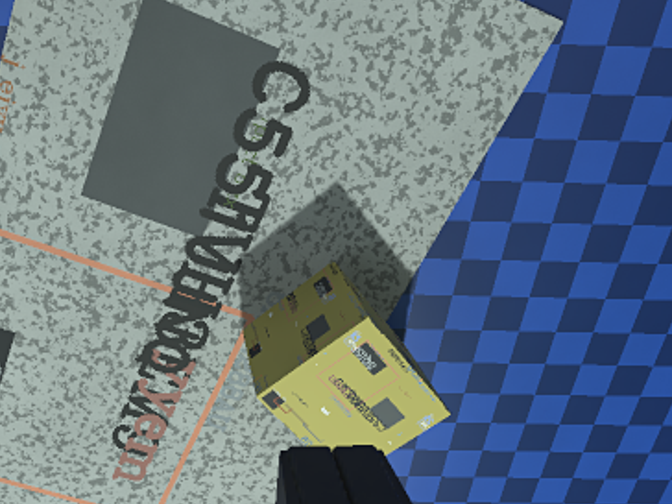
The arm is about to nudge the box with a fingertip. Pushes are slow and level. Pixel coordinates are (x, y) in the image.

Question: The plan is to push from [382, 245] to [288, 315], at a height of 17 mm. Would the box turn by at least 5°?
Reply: Yes.
